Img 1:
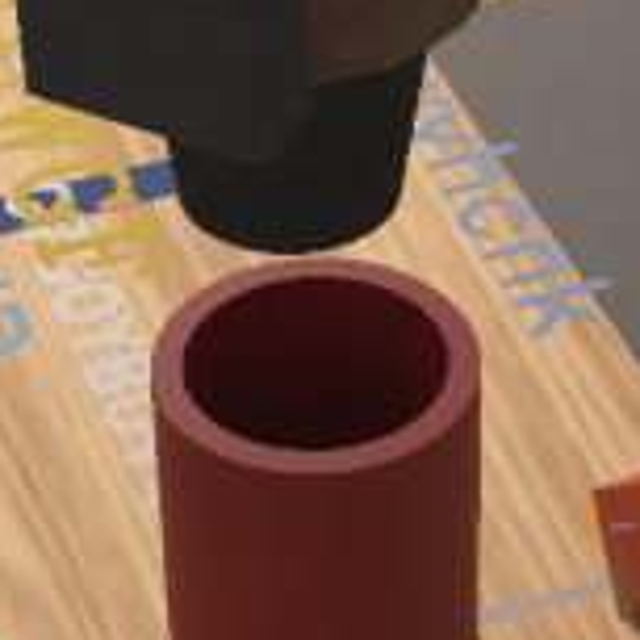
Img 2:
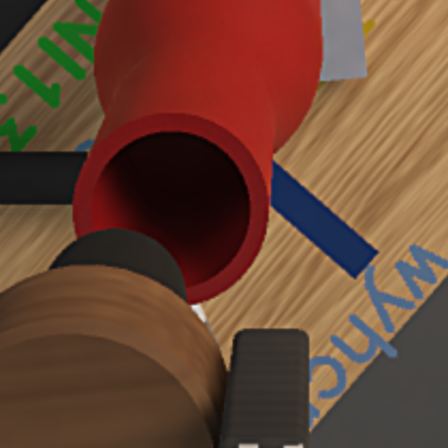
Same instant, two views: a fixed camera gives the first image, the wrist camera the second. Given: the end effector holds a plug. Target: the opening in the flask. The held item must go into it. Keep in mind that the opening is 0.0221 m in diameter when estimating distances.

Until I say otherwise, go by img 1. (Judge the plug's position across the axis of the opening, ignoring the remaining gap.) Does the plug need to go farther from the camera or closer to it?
Farther from the camera, by 4.2 mm.
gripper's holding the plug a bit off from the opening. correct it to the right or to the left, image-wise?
to the right
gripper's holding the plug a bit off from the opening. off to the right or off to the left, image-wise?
to the left
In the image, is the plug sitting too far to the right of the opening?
No
